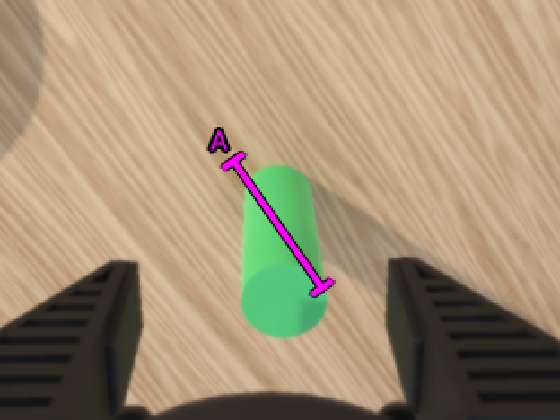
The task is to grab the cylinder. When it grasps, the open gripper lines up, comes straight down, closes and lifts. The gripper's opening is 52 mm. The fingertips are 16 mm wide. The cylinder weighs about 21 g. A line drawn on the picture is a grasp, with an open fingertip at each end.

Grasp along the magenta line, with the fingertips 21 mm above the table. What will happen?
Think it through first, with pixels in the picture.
Open fingertips: (233, 160) and (321, 287)
Way in: clear.
The fingers overlap it by 39 mm from their tips.
Width at the pads: 21 mm
Once gripped, the pads press on it head-on.
Weight: about 21 g
Center of mass: (280, 241), 0 mm horizontally from the middle of where it's gripped
The pads can hold that.
Answer: It's held firmly, and lifts cleanly.
